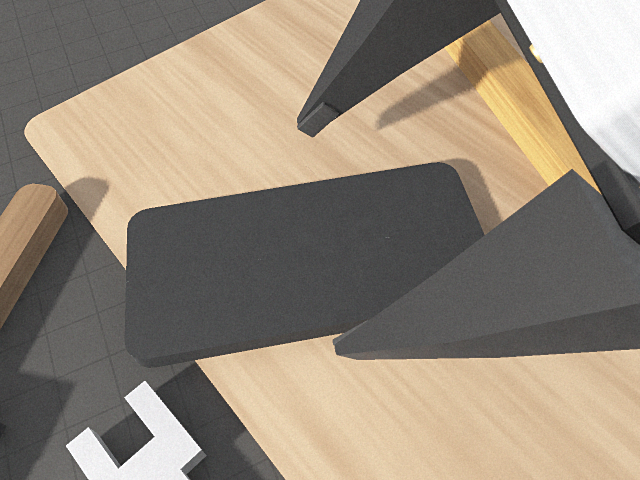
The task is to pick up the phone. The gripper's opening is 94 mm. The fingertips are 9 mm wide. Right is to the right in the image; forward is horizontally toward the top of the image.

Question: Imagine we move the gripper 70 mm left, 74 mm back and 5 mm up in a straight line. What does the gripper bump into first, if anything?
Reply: Nothing
